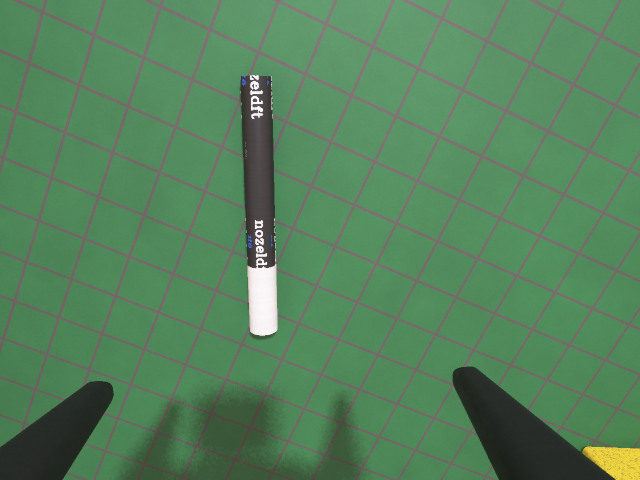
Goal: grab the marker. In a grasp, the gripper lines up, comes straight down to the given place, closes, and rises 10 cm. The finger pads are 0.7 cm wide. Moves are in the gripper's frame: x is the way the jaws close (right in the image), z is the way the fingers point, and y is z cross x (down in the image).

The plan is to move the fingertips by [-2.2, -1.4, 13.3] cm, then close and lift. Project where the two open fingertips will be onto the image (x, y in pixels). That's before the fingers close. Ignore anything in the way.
[168, 222] and [340, 216]

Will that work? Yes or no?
No

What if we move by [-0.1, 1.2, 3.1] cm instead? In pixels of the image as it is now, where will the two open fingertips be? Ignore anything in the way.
[151, 369] and [420, 359]

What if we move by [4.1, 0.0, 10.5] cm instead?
[287, 261] and [476, 254]
